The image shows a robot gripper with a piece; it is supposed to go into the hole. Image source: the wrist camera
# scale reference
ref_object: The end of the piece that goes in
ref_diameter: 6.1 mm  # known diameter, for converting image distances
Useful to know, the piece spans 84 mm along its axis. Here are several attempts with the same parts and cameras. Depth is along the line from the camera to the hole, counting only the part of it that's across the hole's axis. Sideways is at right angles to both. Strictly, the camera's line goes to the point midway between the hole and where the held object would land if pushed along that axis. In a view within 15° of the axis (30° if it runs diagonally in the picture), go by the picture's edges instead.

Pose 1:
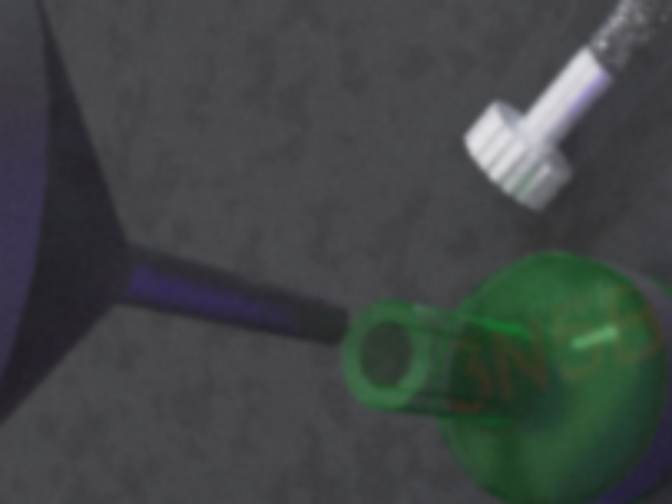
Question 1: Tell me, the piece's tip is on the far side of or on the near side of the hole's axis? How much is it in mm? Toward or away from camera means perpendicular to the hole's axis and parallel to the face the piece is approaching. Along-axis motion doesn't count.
far side, 7.9 mm
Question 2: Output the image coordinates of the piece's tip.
(332, 324)
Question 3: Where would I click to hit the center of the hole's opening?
(385, 355)

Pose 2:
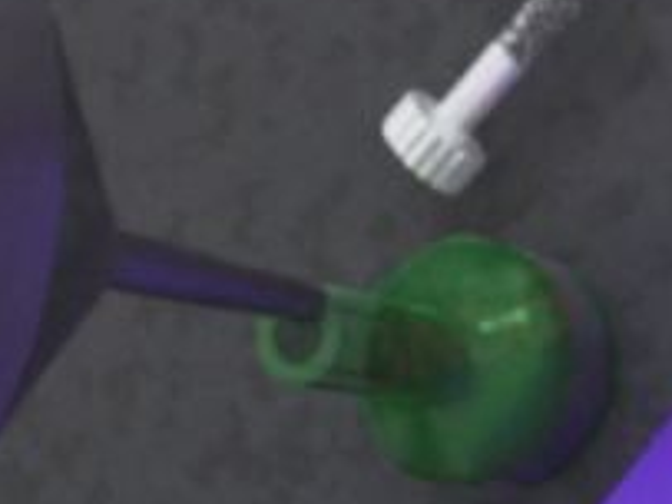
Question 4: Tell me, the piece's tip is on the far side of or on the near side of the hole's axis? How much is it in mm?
near side, 1.2 mm
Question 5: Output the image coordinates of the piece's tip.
(310, 302)
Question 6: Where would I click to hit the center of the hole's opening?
(297, 332)

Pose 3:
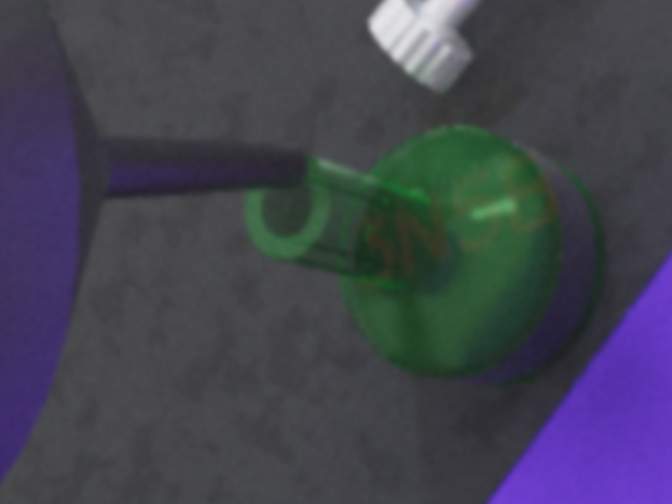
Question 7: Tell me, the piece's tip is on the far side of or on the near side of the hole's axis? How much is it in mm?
near side, 0.9 mm
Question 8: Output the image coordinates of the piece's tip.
(290, 165)
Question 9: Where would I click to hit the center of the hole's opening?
(286, 205)

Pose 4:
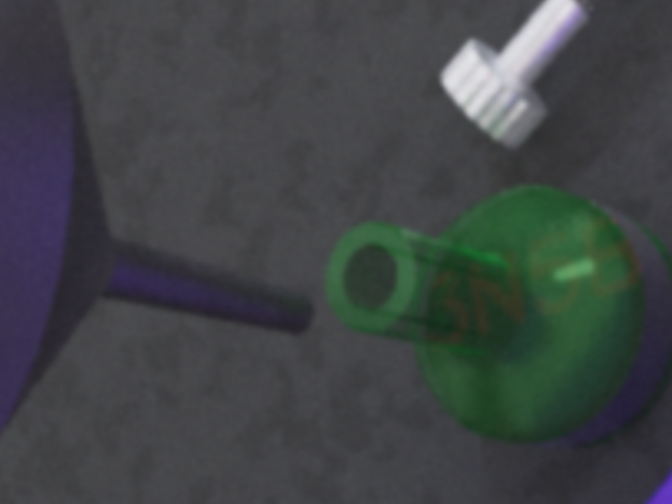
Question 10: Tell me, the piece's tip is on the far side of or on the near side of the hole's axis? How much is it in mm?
far side, 8.5 mm
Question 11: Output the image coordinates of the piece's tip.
(296, 313)
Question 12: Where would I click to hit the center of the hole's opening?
(369, 277)

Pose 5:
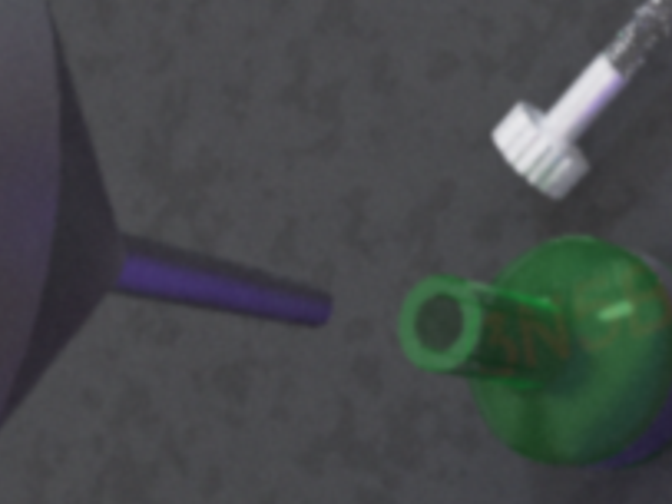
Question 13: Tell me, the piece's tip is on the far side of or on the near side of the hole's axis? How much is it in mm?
far side, 0.8 mm
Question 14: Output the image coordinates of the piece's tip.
(315, 307)
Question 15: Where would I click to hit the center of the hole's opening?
(438, 323)

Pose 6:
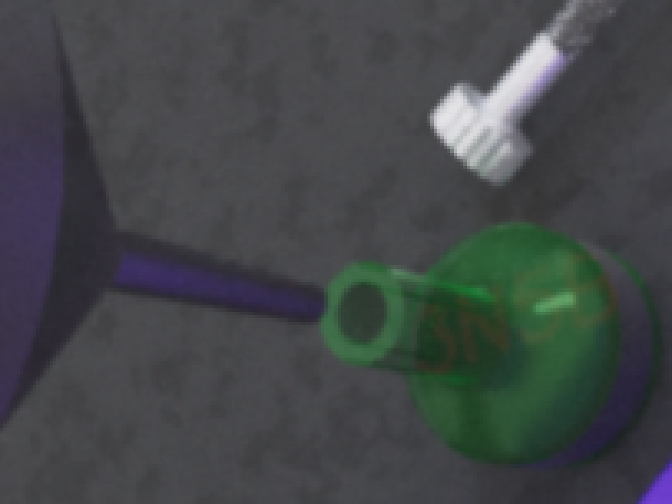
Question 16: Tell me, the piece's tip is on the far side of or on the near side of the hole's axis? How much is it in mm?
0.0 mm
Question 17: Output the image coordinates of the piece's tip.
(310, 302)
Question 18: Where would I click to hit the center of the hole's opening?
(361, 313)

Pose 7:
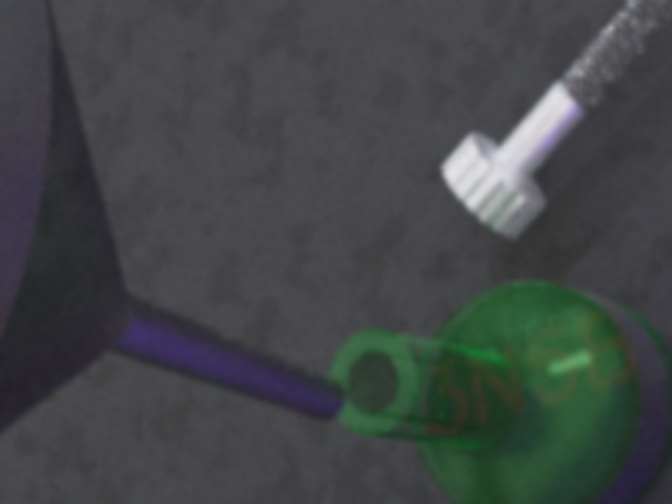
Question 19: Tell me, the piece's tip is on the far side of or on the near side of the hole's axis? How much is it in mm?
far side, 2.4 mm
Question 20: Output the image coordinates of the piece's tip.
(328, 400)
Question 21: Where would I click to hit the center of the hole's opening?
(371, 382)

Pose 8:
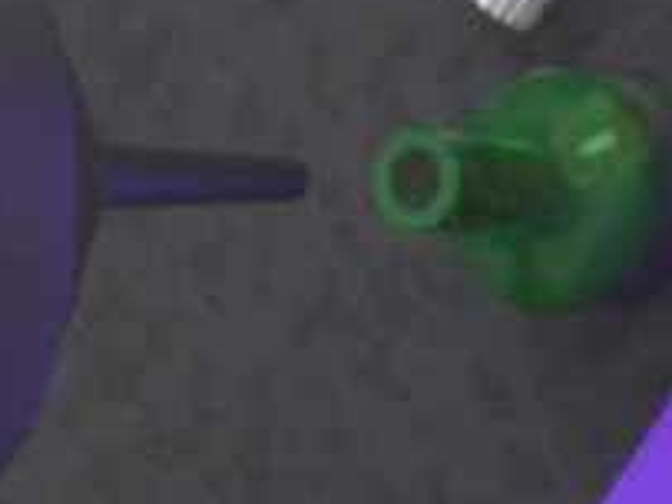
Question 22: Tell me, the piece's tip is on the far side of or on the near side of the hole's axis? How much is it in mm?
far side, 4.4 mm
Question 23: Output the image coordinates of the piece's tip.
(292, 178)
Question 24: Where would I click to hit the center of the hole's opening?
(414, 179)
